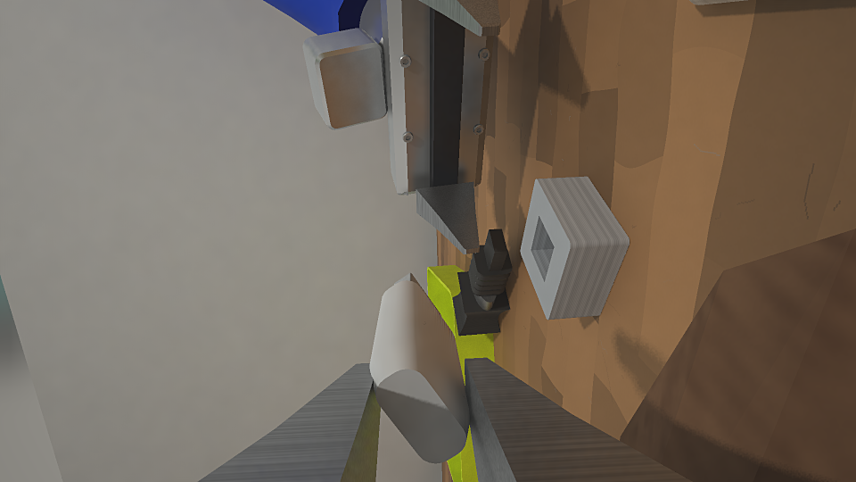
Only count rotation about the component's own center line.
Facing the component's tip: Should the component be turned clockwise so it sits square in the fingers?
No

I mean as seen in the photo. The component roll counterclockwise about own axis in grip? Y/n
Yes

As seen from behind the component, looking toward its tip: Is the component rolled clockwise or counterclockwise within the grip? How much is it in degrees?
32 deg counterclockwise
